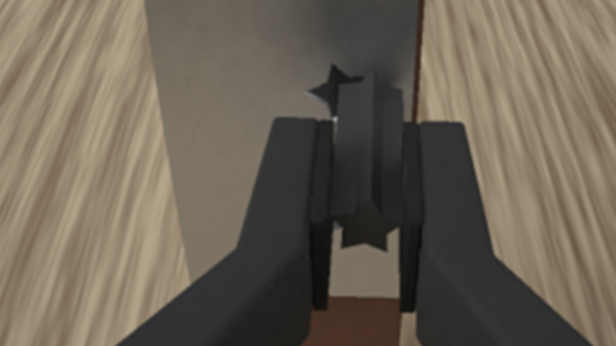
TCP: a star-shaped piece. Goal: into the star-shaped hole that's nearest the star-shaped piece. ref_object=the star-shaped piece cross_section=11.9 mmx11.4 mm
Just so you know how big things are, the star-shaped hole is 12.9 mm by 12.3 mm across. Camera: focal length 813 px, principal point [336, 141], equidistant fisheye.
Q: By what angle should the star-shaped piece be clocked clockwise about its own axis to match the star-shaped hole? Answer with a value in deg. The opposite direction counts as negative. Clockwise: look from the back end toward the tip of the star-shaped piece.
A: -22
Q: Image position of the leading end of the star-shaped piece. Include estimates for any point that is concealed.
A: [370, 95]
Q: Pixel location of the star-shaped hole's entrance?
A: [342, 93]
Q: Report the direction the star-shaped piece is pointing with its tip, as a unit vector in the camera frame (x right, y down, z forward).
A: [0.05, -0.61, 0.79]
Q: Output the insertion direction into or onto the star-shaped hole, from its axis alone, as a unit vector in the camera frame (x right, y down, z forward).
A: [0.05, -0.61, 0.79]
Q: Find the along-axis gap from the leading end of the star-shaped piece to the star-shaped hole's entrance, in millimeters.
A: 1.7 mm
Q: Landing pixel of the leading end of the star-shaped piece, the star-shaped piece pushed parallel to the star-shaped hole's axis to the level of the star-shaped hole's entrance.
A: [370, 90]
